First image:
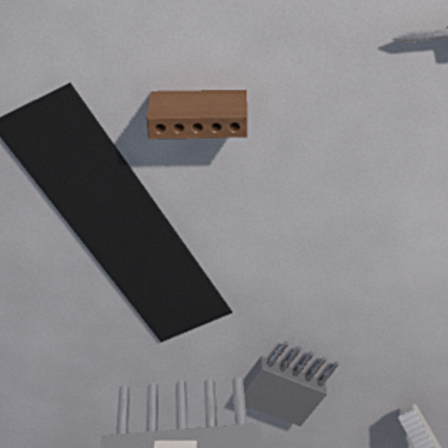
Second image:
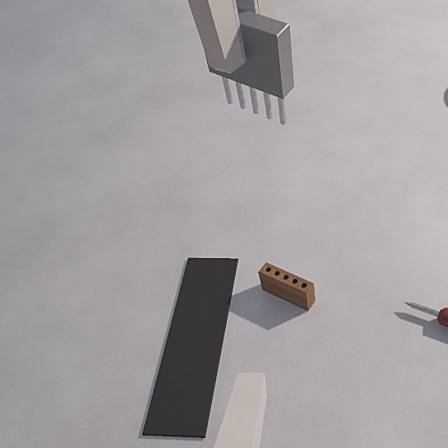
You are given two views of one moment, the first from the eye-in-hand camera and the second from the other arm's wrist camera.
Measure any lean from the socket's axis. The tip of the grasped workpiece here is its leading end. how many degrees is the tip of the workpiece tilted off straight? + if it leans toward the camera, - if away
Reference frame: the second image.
-5°
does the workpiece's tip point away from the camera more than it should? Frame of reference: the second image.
yes
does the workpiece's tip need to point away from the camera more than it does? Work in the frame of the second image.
no
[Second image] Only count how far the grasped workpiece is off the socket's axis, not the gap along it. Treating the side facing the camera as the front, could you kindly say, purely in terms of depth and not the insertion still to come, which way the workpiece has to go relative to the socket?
Toward the back
